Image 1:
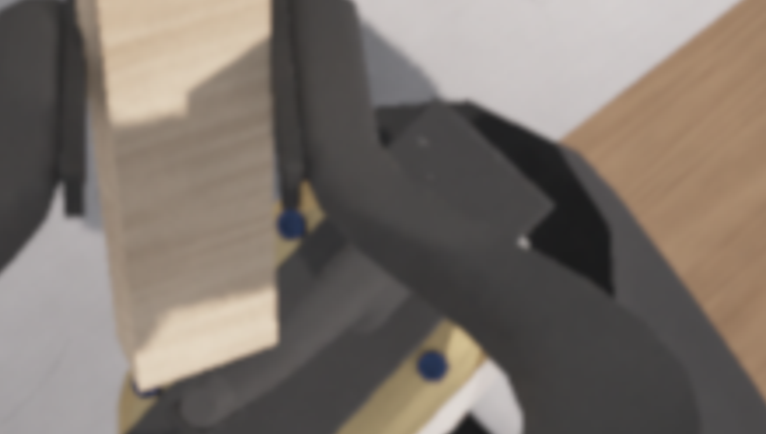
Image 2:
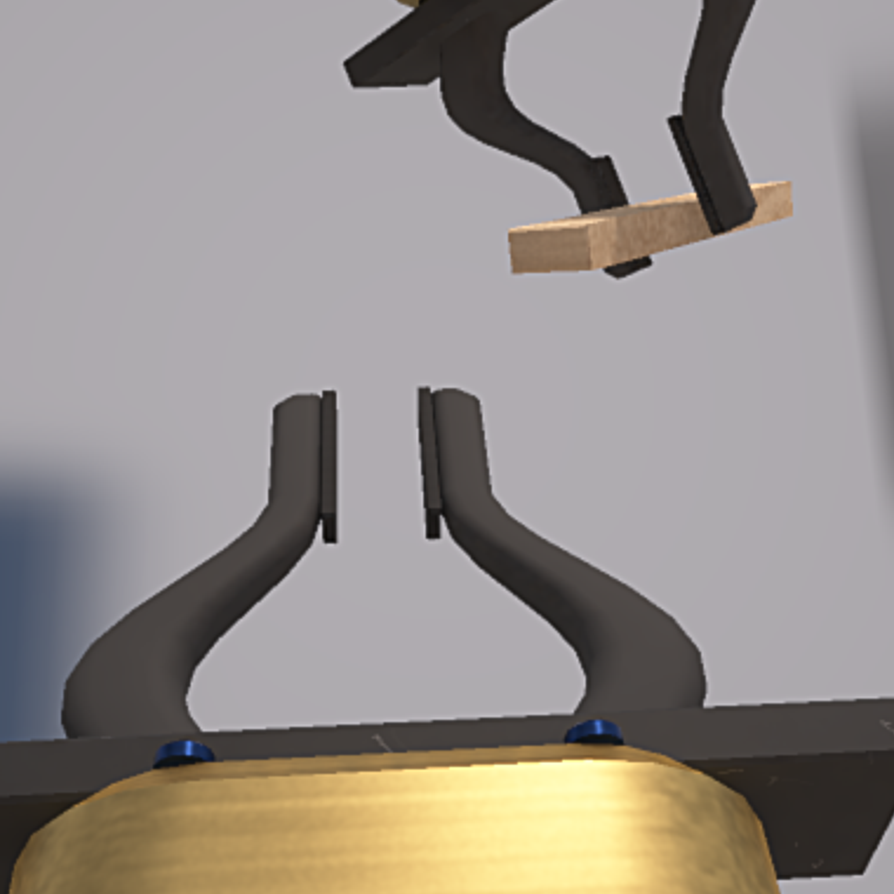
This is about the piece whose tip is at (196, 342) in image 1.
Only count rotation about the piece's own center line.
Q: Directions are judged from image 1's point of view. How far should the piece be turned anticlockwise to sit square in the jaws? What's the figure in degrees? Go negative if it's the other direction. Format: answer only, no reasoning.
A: -19
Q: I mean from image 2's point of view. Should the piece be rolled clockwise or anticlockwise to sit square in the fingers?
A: Anticlockwise
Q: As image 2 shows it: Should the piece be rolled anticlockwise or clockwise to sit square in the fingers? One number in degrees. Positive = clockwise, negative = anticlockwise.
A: -19
